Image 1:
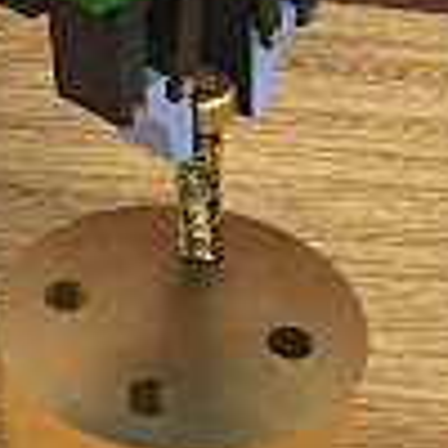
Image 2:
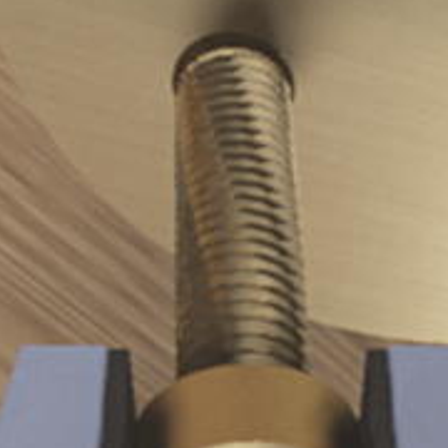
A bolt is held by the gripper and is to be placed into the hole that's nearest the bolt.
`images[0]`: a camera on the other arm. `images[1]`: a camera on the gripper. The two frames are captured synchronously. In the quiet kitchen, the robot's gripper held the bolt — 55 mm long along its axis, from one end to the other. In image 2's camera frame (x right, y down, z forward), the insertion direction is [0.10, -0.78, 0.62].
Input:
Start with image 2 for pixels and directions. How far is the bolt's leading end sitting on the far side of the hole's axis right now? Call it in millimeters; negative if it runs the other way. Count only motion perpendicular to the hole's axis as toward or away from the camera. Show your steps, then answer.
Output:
Image 2: tip at [232, 94], hole at [233, 86]
Image 1: tip at [201, 248], hole at [202, 251]
Let g be the gap along the axis, d the offset away from image 2's camera, and s the offset to the right in image 2
s ≈ 0.1 mm
In image 2 it looks 0.8 mm out along the axis: 0.58 g + 0.82 d = 0.8
In image 1 it looks -0.3 mm across the axis (right is positive): -0.67 d - 0.74 s = -0.3
Solving: g = 0.9 mm, d = 0.3 mm
Final answer: 0.3

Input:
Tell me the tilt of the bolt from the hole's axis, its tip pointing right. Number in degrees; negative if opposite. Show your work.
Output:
Tip at [232, 94]
30 mm back along its center line: [240, 300]
If it were straight, that would be at [196, 294]
The difference has a component of 45.0 px right
At about 11.22 px/mm, that's 45.0 / 11.22 = 4.0 mm
Its tail end leans asin(4.0 / 30) = 8° that way, so its tip points left
Final answer: -8
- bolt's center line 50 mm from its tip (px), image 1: [198, 101]
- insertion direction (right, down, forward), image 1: [-0.09, 0.74, 0.67]
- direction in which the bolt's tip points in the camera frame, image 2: [-0.03, -0.79, 0.61]
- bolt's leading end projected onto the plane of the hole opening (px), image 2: [233, 89]
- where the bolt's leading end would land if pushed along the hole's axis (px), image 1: [201, 250]

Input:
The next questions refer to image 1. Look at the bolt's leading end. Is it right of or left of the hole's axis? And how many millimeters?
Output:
left, 0.3 mm
